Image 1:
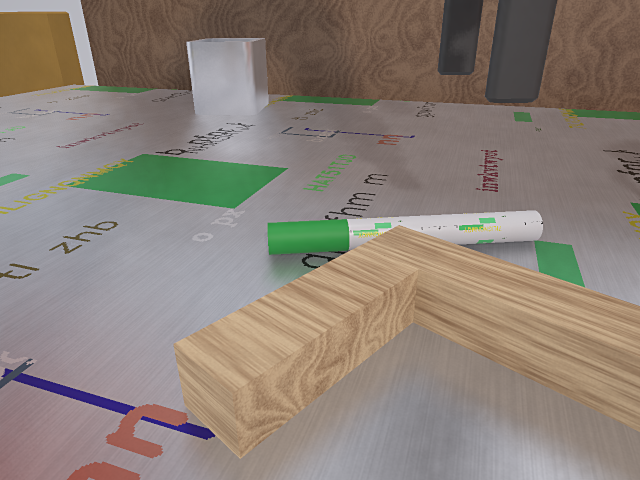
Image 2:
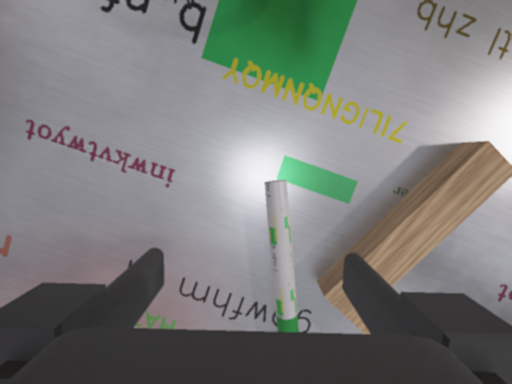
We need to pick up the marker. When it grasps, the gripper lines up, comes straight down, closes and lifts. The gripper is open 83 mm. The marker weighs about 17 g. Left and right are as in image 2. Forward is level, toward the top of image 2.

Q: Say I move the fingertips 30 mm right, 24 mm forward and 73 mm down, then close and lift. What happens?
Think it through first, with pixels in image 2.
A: Open fingertips: (238, 195) and (353, 198)
Their height above the table: 4 mm
Way in: clear.
The fingers overlap it by 12 mm from their tips.
They only catch its edge, so the first finger pushes it aside.
Answer: A finger catches its edge, and pushes it aside.
